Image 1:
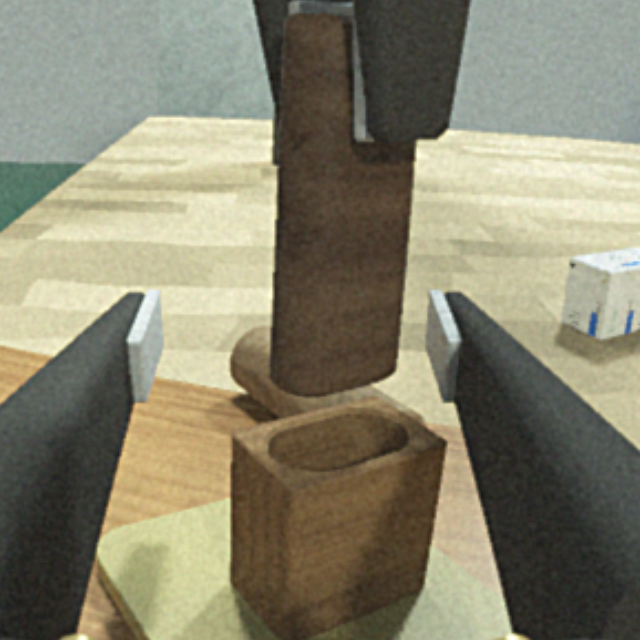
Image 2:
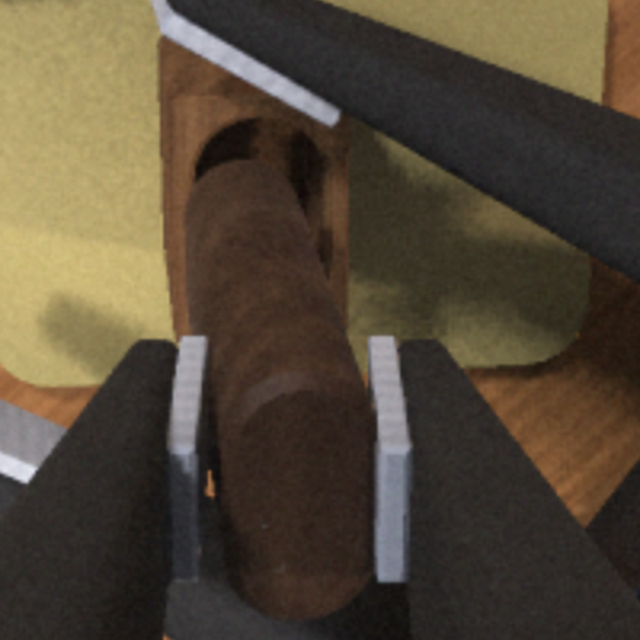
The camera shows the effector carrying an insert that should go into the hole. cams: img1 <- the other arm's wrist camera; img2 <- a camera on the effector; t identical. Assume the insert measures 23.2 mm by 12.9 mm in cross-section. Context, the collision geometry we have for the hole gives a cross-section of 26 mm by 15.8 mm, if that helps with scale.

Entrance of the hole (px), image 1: [340, 437]
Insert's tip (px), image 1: [333, 377]
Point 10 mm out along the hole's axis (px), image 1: [344, 384]
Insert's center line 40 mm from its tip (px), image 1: [349, 138]
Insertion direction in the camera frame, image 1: [-0.05, 0.96, 0.27]
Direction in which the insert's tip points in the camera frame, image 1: [-0.05, 0.96, 0.27]
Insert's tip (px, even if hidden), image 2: [241, 253]
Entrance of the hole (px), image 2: [260, 223]
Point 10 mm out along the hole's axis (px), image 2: [269, 252]
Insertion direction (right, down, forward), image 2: [-0.11, -0.35, 0.93]
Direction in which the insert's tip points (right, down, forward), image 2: [-0.11, -0.35, 0.93]
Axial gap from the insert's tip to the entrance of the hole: 10.0 mm
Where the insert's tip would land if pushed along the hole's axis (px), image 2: [234, 224]
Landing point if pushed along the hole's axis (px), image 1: [330, 429]
